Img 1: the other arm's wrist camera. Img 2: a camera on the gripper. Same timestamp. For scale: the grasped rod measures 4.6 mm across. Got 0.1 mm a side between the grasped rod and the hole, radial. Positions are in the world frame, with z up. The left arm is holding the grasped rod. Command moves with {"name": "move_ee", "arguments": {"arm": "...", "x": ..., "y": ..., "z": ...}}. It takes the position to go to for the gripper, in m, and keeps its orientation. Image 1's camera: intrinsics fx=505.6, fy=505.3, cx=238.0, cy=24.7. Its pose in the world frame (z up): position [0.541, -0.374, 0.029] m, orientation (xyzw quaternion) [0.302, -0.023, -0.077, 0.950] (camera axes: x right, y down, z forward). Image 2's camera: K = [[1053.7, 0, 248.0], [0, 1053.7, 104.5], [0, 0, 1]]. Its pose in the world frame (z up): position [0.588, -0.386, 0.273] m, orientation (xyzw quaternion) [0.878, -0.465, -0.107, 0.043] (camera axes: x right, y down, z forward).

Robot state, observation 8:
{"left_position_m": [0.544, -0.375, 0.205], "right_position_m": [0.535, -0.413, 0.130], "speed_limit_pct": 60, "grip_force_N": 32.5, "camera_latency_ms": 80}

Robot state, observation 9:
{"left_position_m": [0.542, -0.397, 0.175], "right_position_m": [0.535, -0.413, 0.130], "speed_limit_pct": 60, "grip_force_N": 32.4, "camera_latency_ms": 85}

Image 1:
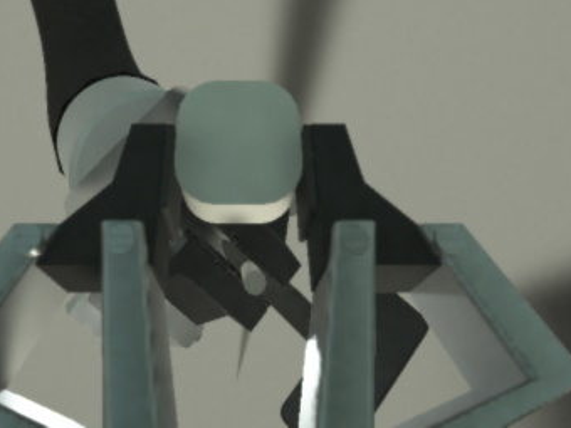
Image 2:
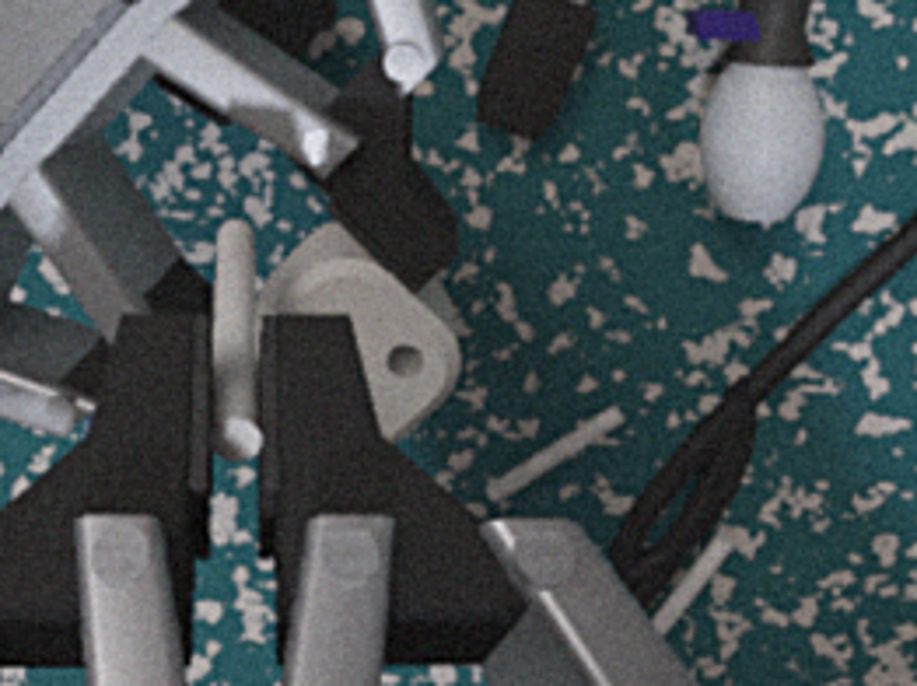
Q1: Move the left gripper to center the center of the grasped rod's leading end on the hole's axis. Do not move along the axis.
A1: {"name": "move_ee", "arguments": {"arm": "left", "x": 0.540, "y": -0.425, "z": 0.174}}

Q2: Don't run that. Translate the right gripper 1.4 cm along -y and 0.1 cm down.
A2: {"name": "move_ee", "arguments": {"arm": "right", "x": 0.535, "y": -0.427, "z": 0.129}}
